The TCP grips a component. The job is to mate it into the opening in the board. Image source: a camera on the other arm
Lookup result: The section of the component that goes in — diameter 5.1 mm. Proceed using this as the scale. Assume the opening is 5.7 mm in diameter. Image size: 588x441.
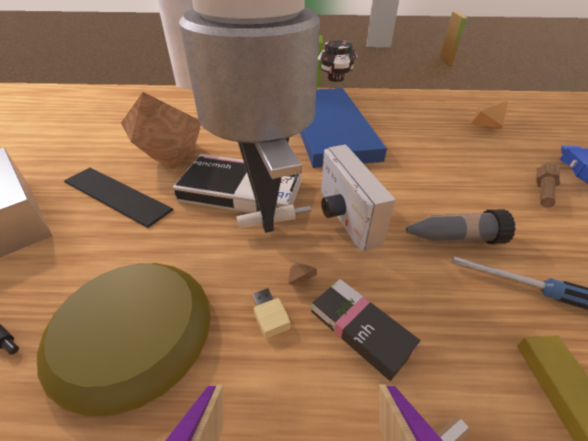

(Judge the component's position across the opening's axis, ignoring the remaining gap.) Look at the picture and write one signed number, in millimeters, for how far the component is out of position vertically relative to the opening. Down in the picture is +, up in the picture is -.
-2.0 mm
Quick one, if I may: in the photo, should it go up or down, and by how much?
Down, 2.0 mm
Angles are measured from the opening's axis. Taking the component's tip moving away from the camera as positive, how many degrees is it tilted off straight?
-9°
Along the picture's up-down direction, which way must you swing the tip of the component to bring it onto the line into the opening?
Upward
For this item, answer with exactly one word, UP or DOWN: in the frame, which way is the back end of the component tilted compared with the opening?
UP
